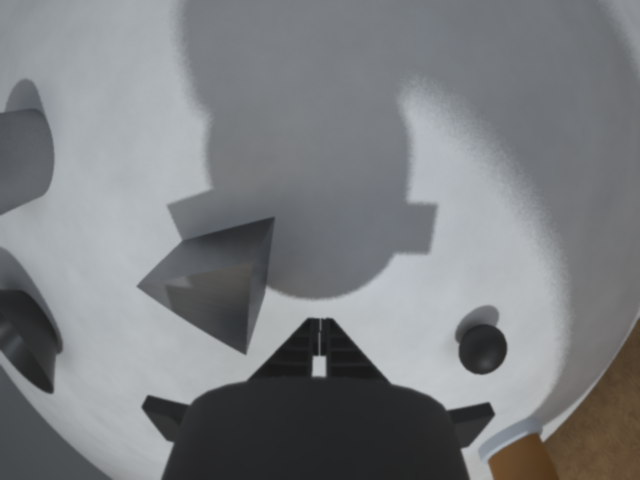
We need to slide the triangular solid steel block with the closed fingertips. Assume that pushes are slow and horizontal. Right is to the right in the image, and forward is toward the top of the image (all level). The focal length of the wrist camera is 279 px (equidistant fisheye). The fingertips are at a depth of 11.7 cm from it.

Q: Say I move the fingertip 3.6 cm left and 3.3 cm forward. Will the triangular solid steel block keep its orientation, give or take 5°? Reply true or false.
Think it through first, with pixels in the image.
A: The push goes from (320, 324) to (226, 255).
In the image, it goes mostly left.
The center of mass is at (225, 275). Projected to the push's height, it's at (221, 280).
The push's line passes above the center of mass.
Pushing left, above the center of mass, turns it counterclockwise.
Answer: false
